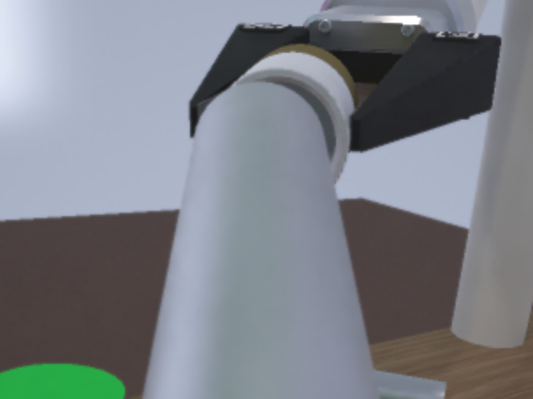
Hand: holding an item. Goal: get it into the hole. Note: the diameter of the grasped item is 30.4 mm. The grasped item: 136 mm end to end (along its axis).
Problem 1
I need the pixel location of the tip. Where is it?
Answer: (259, 149)
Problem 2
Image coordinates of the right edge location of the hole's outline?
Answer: (335, 144)
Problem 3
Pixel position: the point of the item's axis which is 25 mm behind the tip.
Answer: (259, 191)
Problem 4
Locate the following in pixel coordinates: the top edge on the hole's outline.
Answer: (278, 82)
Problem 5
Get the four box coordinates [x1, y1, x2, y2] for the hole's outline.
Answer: [222, 82, 335, 198]
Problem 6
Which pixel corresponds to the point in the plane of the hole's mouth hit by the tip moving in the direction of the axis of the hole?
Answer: (278, 121)
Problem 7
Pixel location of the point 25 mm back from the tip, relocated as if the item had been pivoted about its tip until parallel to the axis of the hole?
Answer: (240, 178)
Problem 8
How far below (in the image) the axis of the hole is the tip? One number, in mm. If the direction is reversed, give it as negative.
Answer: -5.5
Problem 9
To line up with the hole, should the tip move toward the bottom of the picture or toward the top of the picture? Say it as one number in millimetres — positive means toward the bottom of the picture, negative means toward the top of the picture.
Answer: 5.5
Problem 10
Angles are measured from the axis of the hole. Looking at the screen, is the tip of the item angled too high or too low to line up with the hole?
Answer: Too high
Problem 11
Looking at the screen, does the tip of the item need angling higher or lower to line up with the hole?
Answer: Lower
